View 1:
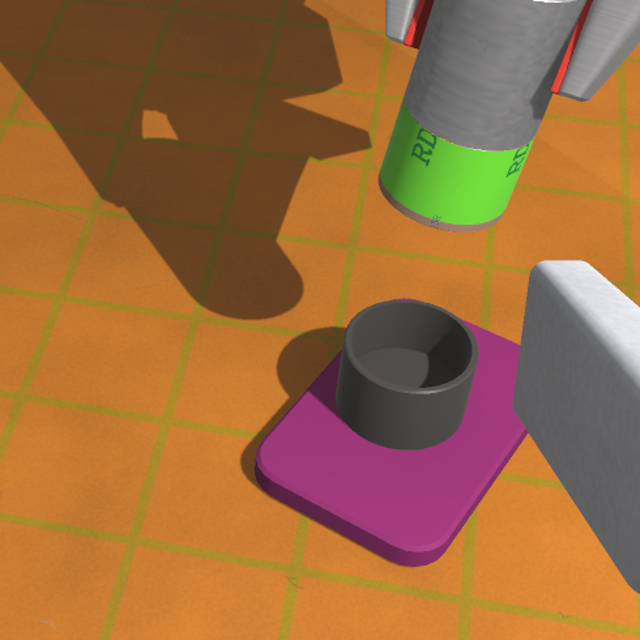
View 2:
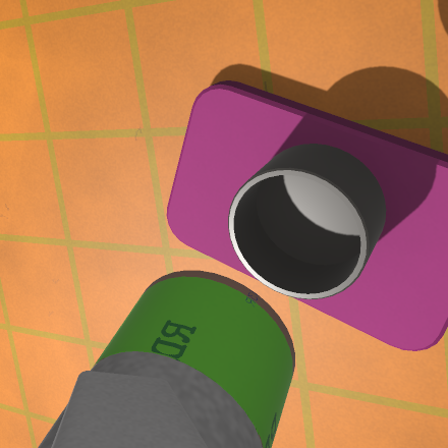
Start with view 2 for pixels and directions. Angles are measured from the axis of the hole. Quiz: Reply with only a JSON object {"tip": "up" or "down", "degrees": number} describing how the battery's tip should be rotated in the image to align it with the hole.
{"tip": "down", "degrees": 7}

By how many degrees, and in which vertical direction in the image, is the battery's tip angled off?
7° up

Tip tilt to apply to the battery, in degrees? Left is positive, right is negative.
-6°

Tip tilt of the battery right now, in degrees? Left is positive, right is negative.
+6°

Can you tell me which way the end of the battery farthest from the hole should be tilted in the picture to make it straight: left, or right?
Left
